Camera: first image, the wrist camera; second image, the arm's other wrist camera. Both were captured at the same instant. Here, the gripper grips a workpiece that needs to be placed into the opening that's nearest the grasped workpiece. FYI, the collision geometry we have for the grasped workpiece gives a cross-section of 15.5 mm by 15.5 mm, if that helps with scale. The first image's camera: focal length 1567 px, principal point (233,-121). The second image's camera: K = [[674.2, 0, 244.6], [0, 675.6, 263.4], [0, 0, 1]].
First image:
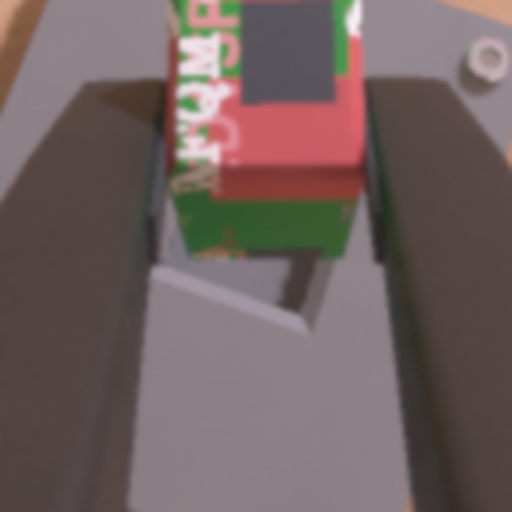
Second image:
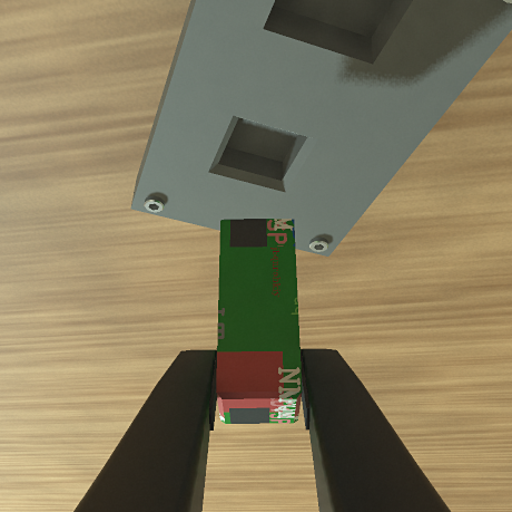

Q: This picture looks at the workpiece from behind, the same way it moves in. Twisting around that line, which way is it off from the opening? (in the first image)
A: Counterclockwise.
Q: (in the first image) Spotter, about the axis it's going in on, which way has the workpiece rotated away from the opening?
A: Counterclockwise
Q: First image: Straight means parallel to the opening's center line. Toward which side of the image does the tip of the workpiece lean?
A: Right
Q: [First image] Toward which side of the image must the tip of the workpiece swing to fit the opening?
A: Left
